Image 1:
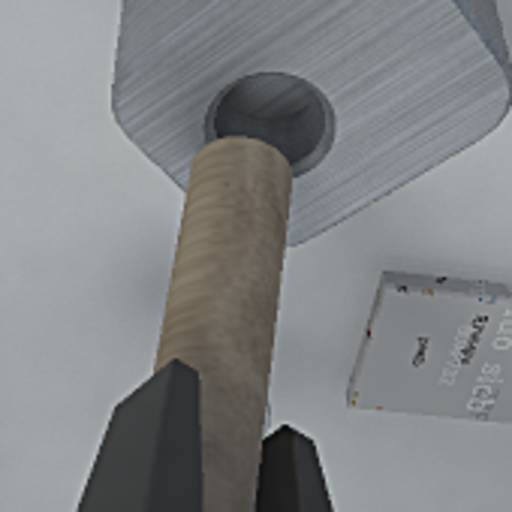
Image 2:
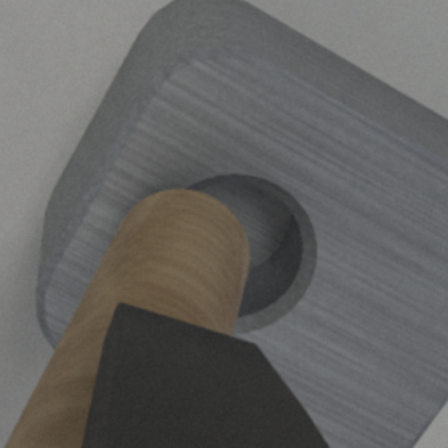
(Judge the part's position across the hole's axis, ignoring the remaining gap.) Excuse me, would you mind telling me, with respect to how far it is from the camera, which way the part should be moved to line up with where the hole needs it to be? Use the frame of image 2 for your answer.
Farther from the camera
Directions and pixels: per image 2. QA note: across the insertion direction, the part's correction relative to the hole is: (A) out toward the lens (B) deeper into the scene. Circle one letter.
B
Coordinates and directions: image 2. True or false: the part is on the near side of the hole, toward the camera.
True
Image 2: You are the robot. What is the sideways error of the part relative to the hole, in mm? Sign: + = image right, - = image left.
-5.4 mm
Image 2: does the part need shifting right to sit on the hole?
yes
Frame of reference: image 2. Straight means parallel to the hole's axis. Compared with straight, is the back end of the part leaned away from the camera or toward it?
Toward the camera
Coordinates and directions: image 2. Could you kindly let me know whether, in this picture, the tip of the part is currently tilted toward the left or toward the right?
The tip is tilted toward the right.
